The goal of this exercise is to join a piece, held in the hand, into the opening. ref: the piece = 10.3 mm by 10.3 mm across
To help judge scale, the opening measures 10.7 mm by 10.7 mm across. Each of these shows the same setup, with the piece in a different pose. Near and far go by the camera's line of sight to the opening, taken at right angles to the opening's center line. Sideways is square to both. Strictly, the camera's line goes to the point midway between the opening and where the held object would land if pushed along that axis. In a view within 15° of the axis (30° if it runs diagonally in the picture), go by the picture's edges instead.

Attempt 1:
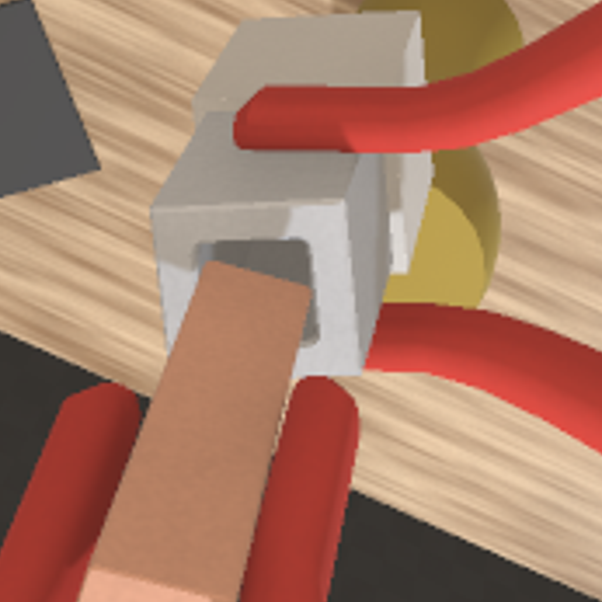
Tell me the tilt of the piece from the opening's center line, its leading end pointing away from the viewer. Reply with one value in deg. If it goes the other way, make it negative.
2.7

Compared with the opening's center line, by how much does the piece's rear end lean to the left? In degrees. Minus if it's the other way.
-3.1

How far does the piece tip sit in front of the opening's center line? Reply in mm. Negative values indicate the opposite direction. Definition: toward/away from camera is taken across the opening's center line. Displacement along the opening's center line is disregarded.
0

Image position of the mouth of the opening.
[255, 294]

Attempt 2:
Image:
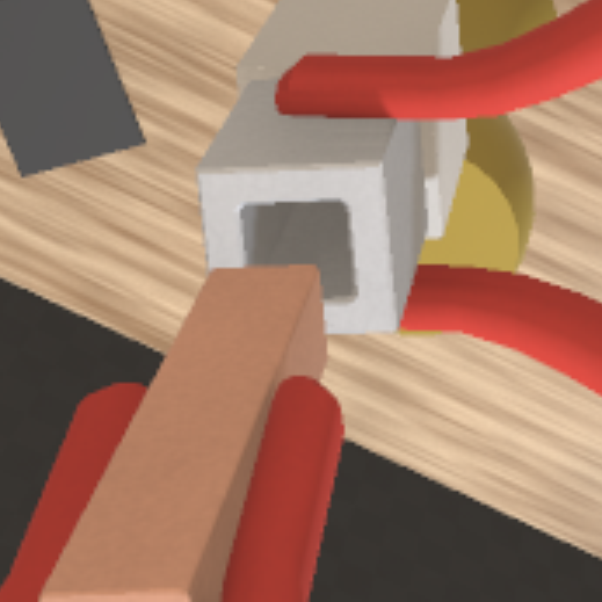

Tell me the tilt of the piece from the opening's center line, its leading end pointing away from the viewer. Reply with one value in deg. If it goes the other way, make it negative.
0.0

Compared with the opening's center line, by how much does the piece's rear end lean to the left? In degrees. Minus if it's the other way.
0.0

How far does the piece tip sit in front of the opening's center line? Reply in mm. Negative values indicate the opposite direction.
0

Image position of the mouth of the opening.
[296, 253]

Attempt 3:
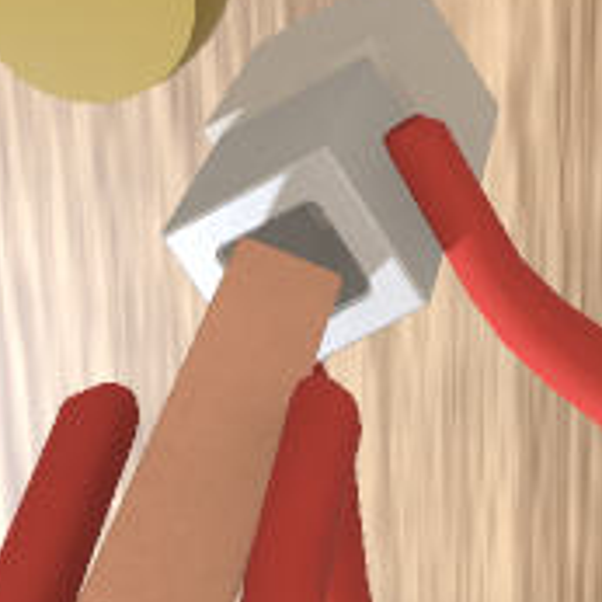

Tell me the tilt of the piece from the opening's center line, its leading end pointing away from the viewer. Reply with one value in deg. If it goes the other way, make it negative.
-6.0

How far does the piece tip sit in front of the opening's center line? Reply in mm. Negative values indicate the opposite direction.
-1

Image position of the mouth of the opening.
[294, 271]

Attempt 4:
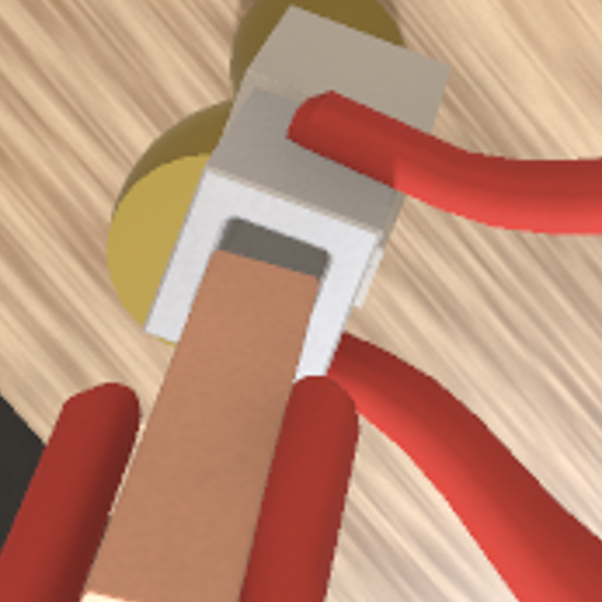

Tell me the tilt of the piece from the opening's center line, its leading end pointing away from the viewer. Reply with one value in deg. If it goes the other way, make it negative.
-4.3

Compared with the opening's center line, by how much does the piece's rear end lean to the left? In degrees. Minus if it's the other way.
-4.5

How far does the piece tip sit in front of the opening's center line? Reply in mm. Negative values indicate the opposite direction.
2

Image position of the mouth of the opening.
[261, 282]

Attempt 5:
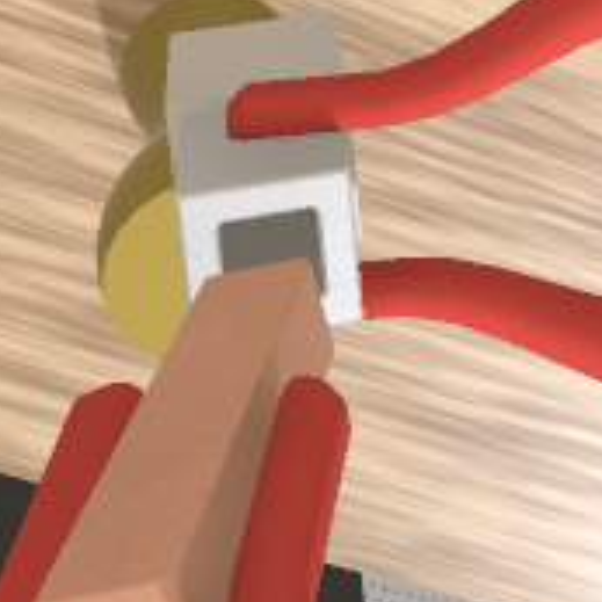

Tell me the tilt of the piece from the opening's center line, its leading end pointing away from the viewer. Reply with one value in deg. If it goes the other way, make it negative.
-0.5

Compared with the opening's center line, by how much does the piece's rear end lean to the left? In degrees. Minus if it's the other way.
15.6

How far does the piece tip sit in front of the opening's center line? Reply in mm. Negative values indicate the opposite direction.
9

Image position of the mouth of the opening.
[271, 261]

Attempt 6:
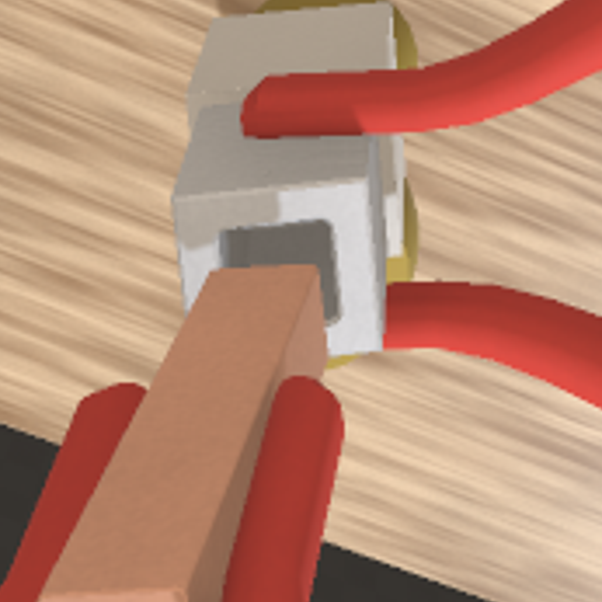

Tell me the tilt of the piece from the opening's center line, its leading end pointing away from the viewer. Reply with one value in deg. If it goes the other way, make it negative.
-2.7

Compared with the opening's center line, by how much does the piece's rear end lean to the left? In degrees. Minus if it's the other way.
8.1

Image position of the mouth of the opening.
[278, 277]

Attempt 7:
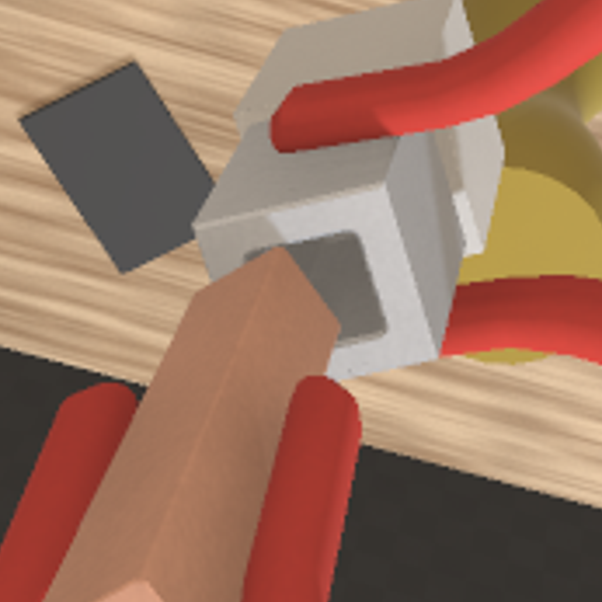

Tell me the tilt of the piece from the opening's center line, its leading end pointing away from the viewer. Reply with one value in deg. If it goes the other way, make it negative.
-1.2

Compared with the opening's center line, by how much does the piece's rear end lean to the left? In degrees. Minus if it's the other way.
-1.0

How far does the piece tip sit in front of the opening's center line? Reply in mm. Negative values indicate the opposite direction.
-3

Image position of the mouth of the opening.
[315, 294]

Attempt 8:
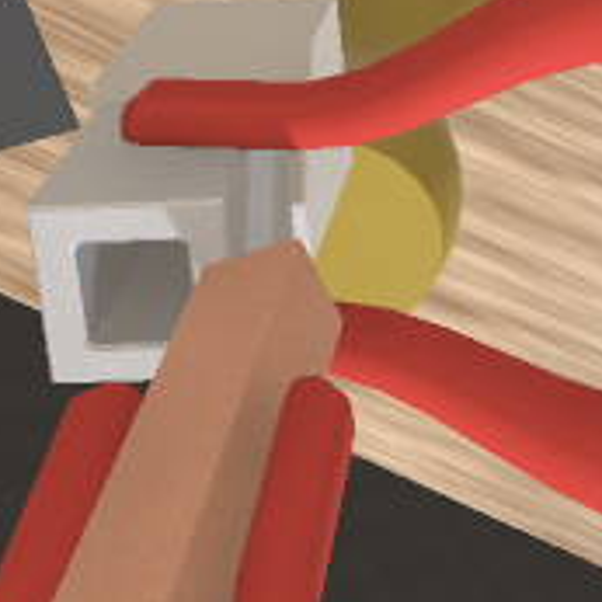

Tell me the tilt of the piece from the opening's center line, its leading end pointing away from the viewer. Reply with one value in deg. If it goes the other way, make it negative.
-4.7

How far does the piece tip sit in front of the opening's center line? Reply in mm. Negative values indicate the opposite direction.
6

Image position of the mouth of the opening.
[135, 294]
